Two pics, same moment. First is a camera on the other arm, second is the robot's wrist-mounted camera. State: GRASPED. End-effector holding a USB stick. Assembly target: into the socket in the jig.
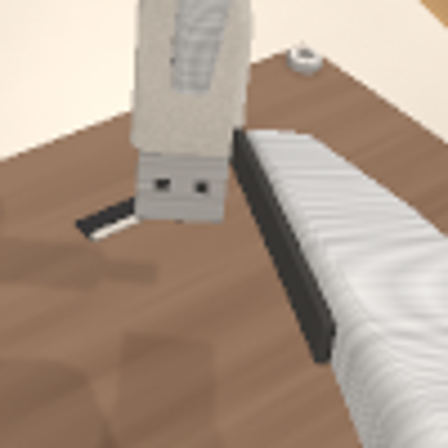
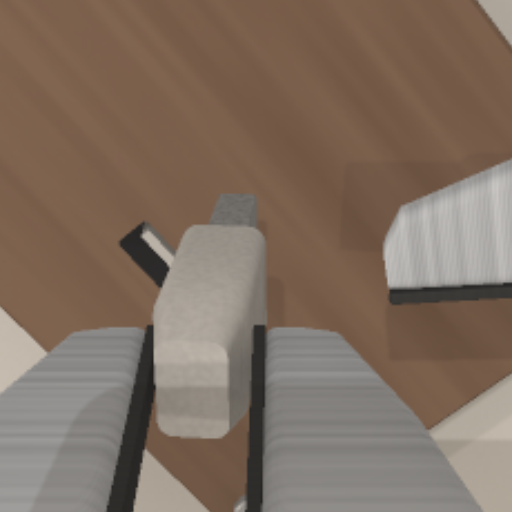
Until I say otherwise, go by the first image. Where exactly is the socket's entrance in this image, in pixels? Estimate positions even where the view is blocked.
(116, 217)
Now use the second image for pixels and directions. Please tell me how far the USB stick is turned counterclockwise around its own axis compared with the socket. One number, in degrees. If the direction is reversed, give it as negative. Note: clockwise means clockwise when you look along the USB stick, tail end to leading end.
-40
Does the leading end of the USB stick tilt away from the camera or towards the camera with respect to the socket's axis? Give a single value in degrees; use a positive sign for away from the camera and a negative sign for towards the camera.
-3
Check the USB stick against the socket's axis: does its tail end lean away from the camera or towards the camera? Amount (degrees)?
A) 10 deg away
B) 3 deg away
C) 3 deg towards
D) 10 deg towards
B
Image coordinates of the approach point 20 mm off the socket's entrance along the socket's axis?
(149, 331)
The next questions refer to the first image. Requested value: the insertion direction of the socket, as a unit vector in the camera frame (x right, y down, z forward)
[0.00, 0.80, 0.60]
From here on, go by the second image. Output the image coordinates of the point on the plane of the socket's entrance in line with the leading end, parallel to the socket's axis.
(241, 207)
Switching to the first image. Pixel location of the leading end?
(178, 212)
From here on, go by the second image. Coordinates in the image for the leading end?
(239, 238)
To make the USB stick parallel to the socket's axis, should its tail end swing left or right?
Right
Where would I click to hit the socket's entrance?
(163, 265)
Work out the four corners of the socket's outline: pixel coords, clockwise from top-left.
(116, 242), (145, 219), (209, 287), (180, 310)
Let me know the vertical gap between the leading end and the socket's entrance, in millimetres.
10.9
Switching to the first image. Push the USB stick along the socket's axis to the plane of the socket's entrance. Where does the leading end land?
(169, 270)
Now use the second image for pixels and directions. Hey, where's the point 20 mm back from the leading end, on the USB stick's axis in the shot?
(215, 313)
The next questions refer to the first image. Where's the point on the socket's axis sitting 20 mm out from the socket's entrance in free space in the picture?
(127, 108)
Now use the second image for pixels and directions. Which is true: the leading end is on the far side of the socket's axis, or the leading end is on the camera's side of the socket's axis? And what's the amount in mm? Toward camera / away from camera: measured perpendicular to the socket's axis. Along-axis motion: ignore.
9.8 mm to the camera's side
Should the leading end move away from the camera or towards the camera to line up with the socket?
Away
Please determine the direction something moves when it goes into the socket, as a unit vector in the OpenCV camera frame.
[0.00, -0.44, 0.90]
